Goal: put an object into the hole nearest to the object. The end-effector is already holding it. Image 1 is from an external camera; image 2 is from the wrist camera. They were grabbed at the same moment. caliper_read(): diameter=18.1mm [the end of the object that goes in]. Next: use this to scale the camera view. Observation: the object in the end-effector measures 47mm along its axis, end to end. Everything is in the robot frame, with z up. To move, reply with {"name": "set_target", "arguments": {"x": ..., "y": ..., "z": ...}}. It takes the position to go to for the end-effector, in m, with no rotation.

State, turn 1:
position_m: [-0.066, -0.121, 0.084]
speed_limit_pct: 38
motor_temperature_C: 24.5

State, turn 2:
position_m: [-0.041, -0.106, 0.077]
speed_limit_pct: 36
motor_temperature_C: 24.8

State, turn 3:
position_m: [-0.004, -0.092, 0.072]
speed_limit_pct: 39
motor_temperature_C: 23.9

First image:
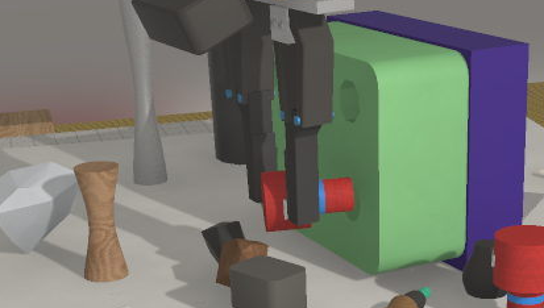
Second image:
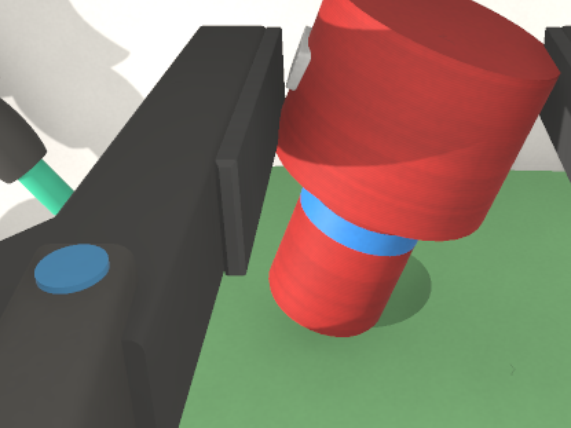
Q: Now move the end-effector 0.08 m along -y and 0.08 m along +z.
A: {"name": "set_target", "arguments": {"x": -0.004, "y": -0.172, "z": 0.152}}

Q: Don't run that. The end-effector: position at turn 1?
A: [-0.066, -0.121, 0.084]
